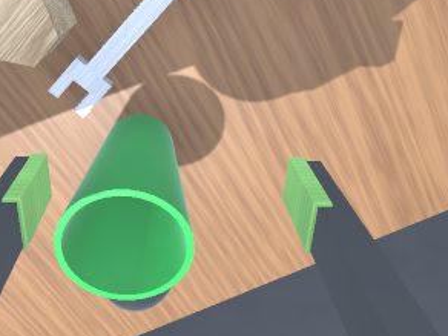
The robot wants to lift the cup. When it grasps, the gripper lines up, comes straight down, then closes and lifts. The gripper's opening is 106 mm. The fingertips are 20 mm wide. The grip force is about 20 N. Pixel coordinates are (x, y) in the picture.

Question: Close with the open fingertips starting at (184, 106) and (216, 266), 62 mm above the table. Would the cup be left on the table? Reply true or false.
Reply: true
